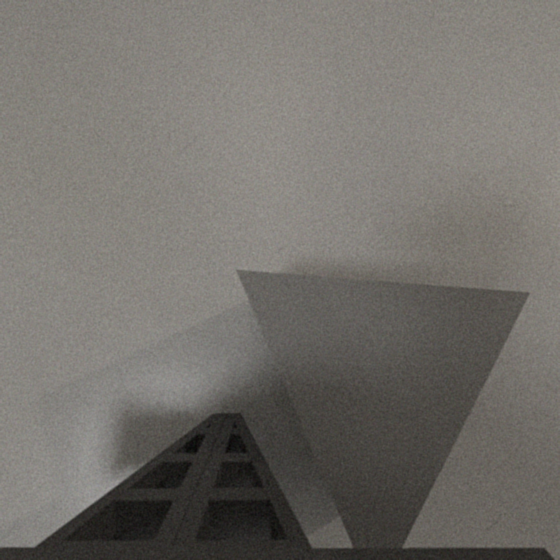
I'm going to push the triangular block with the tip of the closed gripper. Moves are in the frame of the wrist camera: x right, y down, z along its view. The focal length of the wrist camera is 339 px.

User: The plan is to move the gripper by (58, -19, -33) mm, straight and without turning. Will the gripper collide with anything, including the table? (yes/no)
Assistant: yes

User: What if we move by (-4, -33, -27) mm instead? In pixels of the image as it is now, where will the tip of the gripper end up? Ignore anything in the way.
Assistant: (197, 346)

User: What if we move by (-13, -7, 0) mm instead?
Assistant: (188, 408)

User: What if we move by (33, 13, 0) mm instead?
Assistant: (324, 467)
